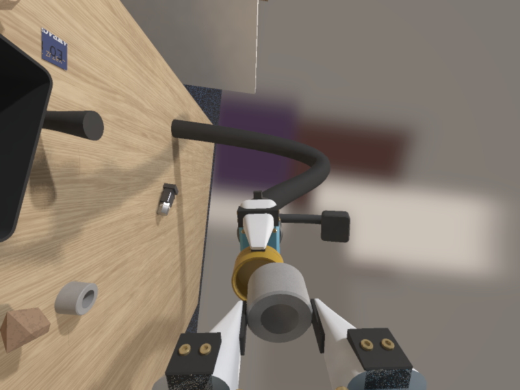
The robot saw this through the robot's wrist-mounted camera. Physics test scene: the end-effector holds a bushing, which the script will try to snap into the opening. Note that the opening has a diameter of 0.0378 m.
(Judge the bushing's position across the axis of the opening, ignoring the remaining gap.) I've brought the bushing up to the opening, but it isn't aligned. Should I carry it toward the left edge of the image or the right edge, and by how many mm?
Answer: The left edge, 13 mm
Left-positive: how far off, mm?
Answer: -13 mm
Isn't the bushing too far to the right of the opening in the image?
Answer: Yes
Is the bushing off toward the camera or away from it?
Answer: toward
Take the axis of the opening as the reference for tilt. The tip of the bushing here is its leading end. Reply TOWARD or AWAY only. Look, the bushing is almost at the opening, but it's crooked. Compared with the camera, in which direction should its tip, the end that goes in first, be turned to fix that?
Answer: AWAY
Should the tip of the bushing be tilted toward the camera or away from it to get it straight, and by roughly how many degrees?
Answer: Away from the camera, 6°
